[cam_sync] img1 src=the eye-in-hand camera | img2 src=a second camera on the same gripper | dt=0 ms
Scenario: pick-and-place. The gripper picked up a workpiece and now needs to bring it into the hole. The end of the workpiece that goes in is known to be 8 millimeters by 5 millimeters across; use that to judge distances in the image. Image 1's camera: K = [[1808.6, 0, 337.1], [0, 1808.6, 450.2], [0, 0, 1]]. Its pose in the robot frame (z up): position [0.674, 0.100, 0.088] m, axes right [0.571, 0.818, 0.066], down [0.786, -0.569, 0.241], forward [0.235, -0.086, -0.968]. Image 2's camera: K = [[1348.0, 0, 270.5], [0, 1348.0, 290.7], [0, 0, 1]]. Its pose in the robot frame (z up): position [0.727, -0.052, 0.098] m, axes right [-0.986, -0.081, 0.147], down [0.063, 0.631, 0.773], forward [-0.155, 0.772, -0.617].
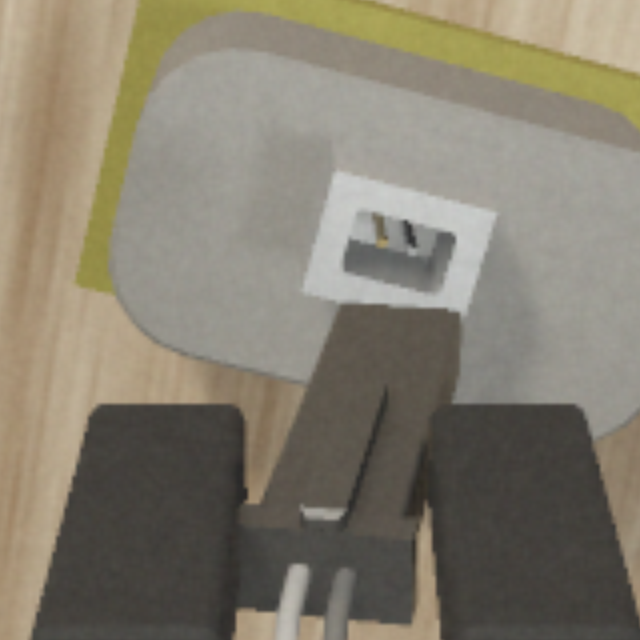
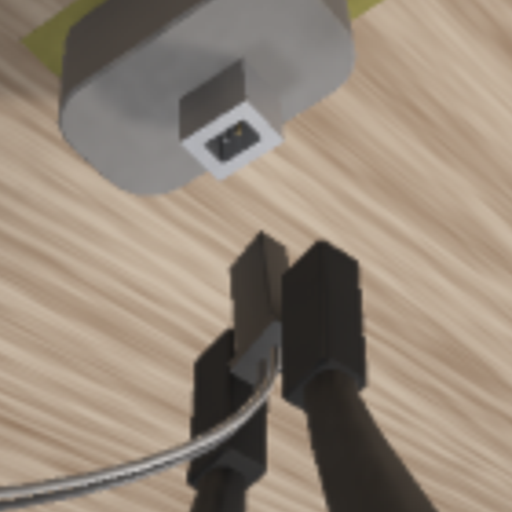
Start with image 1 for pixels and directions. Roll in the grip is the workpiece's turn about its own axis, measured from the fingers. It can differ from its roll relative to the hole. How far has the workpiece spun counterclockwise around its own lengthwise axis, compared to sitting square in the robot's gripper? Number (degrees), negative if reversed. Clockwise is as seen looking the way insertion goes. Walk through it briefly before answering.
Across its tip, its midline runs from [339, 333] to [461, 342]
Square in the fingers, that would run from [339, 332] to [461, 343]
So it's rolled about 1° counterclockwise
Final answer: 1

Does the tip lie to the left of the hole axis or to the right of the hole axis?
left

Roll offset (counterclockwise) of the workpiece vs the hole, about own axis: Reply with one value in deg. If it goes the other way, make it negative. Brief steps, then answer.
Across its tip, its midline runs from [339, 333] to [461, 342]
Matched to the hole, that would run from [341, 319] to [459, 356]
So it's rolled about 15° counterclockwise
Final answer: 15

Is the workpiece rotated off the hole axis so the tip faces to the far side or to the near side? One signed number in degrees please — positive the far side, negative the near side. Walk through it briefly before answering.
Tip at [400, 338]
20 mm back along its center line: [346, 503]
If it were straight, that would be at [422, 455]
The difference has a component of 37.3 px to the far side
At about 16.6 px/mm, that's 37.3 / 16.6 = 2.2 mm
Its back end leans asin(2.2 / 20) = 6° that way, so its tip points to the near side
Final answer: -6

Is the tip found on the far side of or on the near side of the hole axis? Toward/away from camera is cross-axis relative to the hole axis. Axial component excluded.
near side

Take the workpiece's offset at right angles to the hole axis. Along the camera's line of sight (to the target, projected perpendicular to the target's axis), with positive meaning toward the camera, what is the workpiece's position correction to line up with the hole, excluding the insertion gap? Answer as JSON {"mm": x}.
{"mm": -2.4}

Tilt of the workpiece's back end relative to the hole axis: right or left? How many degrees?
13° left

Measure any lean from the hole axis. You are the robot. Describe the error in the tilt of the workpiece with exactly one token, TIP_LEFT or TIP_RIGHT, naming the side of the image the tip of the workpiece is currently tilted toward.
TIP_RIGHT
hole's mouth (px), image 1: [398, 252]
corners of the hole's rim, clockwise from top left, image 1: [357, 207], [458, 234], [439, 296], [339, 271]
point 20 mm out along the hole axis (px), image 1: [415, 333]
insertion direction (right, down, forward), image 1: [-0.03, -0.38, 0.92]
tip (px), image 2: [257, 257]
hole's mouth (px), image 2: [232, 142]
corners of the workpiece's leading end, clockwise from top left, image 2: [260, 228], [287, 246], [254, 285], [227, 268]
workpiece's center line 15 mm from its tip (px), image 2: [263, 309]
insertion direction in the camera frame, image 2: [-0.06, -0.70, 0.71]
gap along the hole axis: 27.2 mm
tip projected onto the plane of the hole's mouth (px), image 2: [248, 142]
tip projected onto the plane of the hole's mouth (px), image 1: [379, 226]

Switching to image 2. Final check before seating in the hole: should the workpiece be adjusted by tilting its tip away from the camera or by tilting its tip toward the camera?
It should be adjusted by tilting its tip 15° toward the camera.
